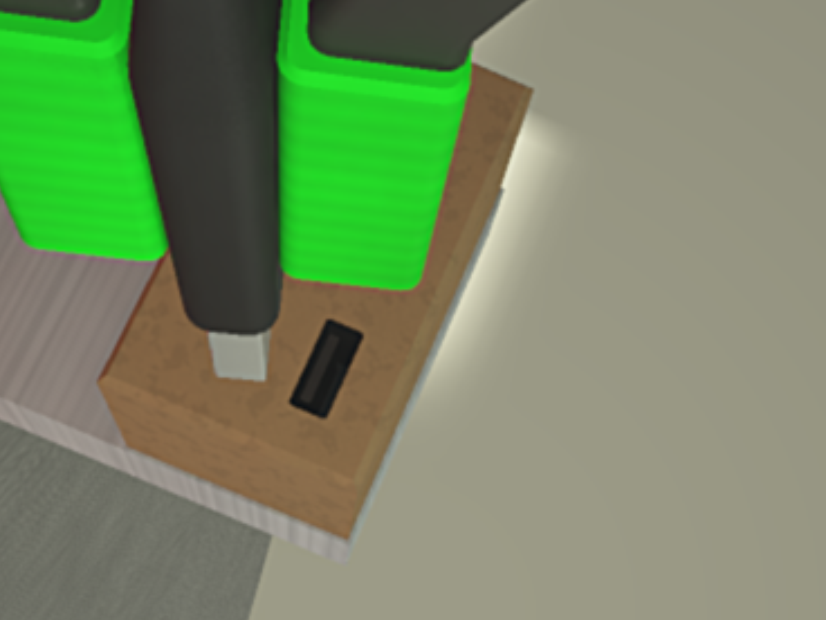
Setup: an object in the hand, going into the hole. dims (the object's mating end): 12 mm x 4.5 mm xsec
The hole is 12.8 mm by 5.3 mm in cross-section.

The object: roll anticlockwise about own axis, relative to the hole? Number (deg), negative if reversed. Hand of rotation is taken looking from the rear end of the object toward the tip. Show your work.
Across its tip, its midline runs from [221, 314] to [271, 319]
Matched to the hole, that would run from [223, 307] to [269, 327]
So it's rolled about 19° anticlockwise
Final answer: 19

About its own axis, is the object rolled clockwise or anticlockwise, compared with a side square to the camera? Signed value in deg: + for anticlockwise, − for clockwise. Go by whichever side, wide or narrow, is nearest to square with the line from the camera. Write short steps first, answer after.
Across its tip, its midline runs from [221, 314] to [271, 319]
Square to the camera, that would run from [221, 319] to [271, 315]
So it's rolled about 11° clockwise
Final answer: -11

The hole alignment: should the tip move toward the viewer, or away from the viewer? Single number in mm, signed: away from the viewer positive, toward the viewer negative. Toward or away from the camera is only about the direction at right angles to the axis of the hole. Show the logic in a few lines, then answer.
Tip at [246, 317], hole at [326, 368]
Gap along the axis ≈ 34.3 mm
Pushed straight in, it lands at [259, 446]
Its miss has a component of 79.5 px toward the viewer
Scale that way ≈ 7.66 px/mm
Offset = 79.5 / 7.66 = 10.4 mm
Final answer: 10.4

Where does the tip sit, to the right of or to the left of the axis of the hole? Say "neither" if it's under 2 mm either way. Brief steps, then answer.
Tip at [246, 317], hole at [326, 368]
Gap along the axis ≈ 34.3 mm
Pushed straight in, it lands at [259, 446]
Its miss has a component of 67.1 px to the left
Scale that way ≈ 8.1 px/mm
Offset = 67.1 / 8.1 = 8.3 mm
Final answer: left
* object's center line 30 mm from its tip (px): [220, 86]
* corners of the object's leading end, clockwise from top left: [227, 252], [277, 258], [266, 382], [214, 377]
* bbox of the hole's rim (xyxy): [286, 317, 365, 420]
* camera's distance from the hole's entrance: 13.1 cm
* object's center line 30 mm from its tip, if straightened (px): [223, 87]
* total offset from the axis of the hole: 13.3 mm
